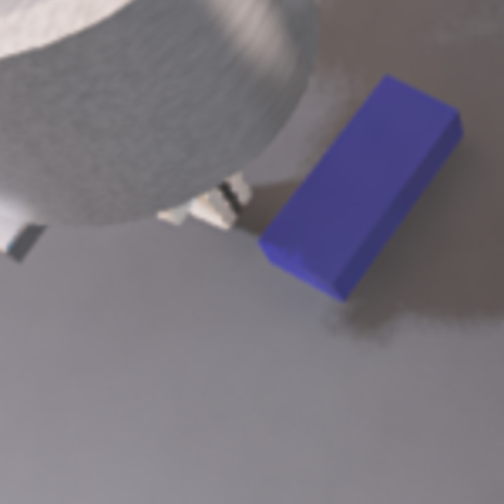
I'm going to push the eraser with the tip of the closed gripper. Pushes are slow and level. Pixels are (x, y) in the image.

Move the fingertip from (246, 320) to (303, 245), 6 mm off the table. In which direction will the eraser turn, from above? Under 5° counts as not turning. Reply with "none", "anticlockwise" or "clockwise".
none
